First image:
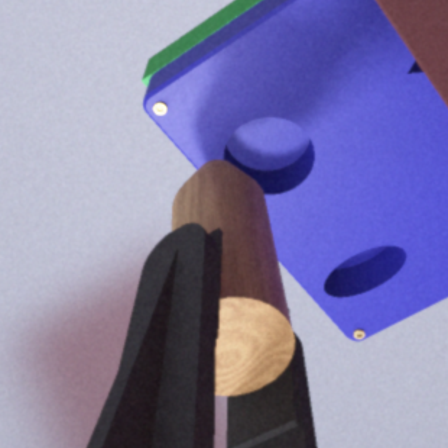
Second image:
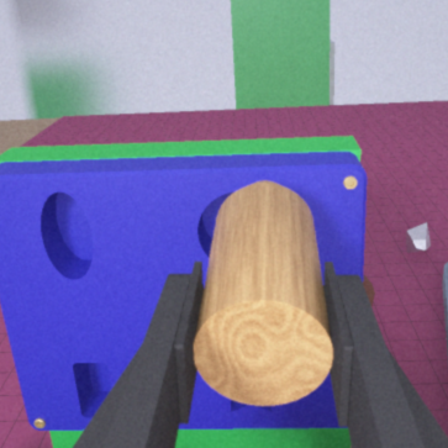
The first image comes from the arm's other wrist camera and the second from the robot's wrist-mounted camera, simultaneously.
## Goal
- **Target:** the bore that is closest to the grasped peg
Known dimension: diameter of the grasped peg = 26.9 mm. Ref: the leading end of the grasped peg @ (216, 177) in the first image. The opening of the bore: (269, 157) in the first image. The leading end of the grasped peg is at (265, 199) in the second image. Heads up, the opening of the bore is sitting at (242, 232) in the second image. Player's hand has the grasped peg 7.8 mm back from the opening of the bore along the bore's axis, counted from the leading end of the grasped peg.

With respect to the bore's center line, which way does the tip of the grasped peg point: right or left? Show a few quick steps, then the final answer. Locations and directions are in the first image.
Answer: Tip at (216, 177)
50 mm back along its center line: (227, 297)
If it were straight, that would be at (209, 305)
The difference has a component of 18.3 px right
At about 4.28 px/mm, that's 18.3 / 4.28 = 4.3 mm
Its rear end leans asin(4.3 / 50) = 5° that way, so its tip points left
Final answer: left

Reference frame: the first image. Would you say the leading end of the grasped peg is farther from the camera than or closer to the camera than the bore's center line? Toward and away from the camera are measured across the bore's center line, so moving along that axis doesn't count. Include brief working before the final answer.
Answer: The first image: tip at (216, 177), bore at (269, 157)
The second image: tip at (265, 199), bore at (242, 232)
Let g be the gap along the axis, d the offset away from the first image's camera, and s the offset to the right in the first image
s ≈ -16.5 mm
In the first image it looks 5.0 mm out along the axis: 0.56 g + 0.83 d + 0.06 s = 5.0
In the second image it looks -10.5 mm out along the axis: 0.44 g - 0.43 d + 0.79 s = -10.5
Solving: g = 7.7 mm, d = 2.0 mm
Final answer: farther

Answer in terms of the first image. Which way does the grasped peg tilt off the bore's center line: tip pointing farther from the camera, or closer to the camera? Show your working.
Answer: If it were straight, the grasped peg would be seen about 36° from end-on
It's seen about 33° from end-on
Its rear end leans 36 - 33 = 3° closer to the camera, so its tip points farther from the camera
Final answer: farther
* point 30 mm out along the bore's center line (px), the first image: (273, 219)
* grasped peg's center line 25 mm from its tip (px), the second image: (264, 244)
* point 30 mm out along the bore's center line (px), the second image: (238, 280)
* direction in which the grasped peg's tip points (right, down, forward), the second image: [0.04, -0.44, 0.90]
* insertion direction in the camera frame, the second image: [0.03, -0.35, 0.94]
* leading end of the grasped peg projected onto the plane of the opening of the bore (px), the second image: (265, 190)
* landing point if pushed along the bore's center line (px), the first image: (217, 163)
